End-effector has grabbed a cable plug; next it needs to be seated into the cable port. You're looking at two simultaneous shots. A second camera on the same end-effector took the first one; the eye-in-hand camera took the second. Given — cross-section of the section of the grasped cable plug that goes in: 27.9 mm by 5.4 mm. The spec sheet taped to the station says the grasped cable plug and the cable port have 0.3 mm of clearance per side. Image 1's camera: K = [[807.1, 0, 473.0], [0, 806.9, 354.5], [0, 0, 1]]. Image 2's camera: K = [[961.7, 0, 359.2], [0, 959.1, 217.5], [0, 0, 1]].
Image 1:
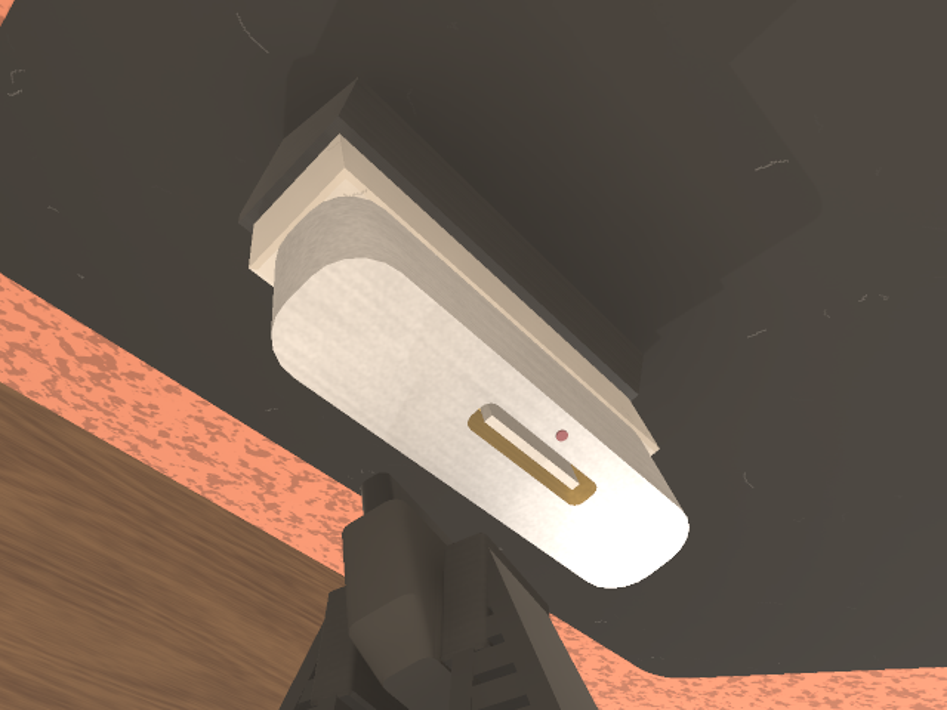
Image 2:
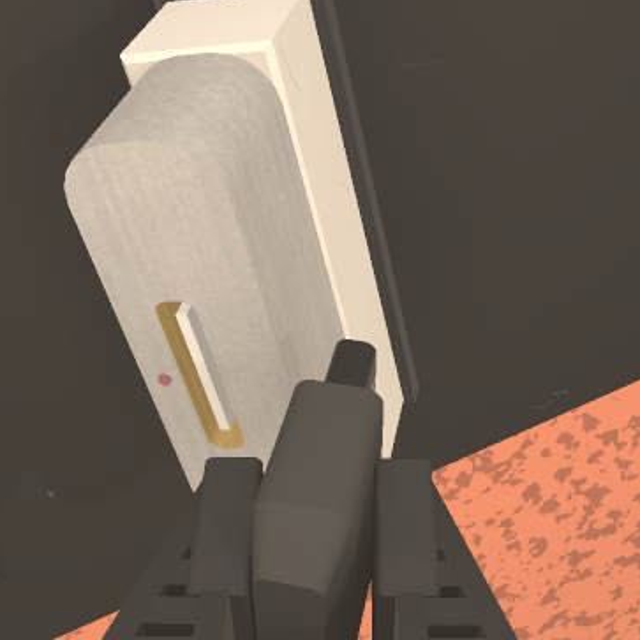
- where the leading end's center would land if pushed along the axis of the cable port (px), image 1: [418, 522]
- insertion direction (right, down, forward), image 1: [-0.18, -0.51, 0.84]
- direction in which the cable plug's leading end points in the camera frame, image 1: [-0.18, -0.51, 0.84]
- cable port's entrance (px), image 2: [202, 379]
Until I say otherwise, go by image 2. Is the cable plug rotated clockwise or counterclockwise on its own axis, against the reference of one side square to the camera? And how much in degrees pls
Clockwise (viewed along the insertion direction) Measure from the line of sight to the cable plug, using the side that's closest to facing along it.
counterclockwise, 10°
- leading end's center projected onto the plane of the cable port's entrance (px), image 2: [357, 407]
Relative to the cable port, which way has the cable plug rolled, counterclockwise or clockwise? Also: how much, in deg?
clockwise, 12°
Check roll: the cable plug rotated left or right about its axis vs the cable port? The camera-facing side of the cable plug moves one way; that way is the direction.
right
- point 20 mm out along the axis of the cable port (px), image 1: [570, 544]
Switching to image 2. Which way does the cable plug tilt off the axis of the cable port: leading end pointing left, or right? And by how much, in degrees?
0°
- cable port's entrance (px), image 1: [535, 457]
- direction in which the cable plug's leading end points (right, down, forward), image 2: [0.20, -0.58, 0.79]
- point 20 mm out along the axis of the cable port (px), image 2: [148, 493]
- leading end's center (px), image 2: [355, 413]
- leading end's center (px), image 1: [419, 527]
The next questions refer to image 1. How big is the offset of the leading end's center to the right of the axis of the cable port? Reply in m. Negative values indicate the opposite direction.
-0.021
